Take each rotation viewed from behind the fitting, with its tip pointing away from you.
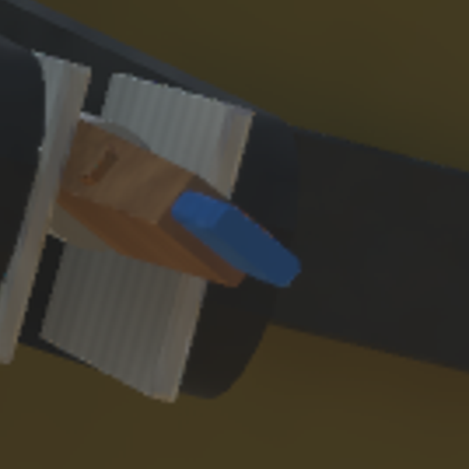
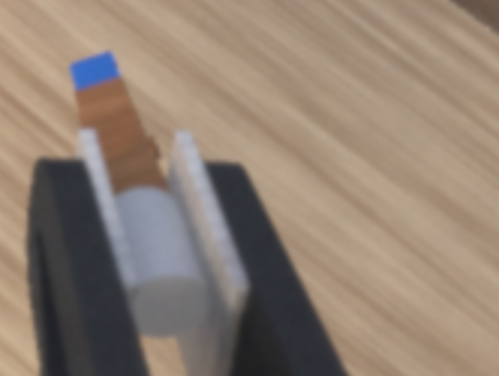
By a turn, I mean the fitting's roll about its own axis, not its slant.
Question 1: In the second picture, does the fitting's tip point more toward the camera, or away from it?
away
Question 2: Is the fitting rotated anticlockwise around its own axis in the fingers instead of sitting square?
yes
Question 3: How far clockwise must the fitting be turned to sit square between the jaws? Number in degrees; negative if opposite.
23.6
